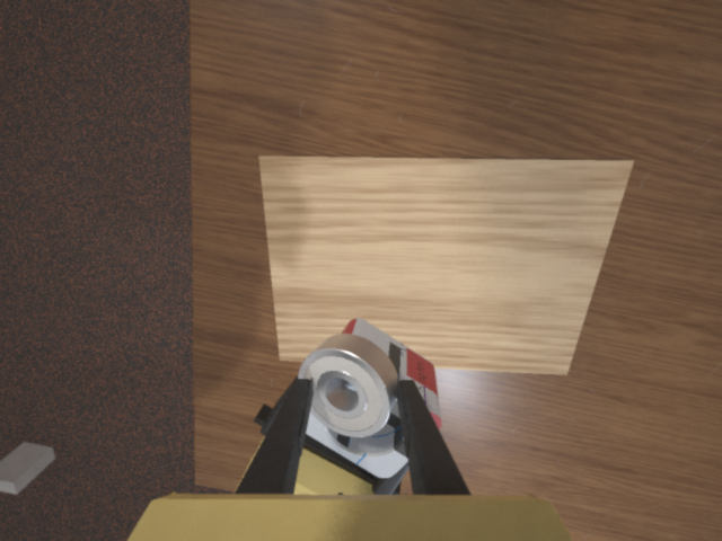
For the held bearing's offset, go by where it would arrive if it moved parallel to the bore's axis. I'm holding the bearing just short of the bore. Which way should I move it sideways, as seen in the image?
Right.
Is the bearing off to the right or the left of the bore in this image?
The left
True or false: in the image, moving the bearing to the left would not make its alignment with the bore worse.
False
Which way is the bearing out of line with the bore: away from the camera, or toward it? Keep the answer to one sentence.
It is out of line toward the camera.
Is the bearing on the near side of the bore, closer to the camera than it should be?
Yes
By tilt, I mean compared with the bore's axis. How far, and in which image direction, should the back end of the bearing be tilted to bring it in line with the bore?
13° to the right
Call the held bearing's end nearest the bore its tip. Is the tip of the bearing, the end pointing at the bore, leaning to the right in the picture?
Yes
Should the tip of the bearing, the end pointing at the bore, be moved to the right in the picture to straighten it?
No
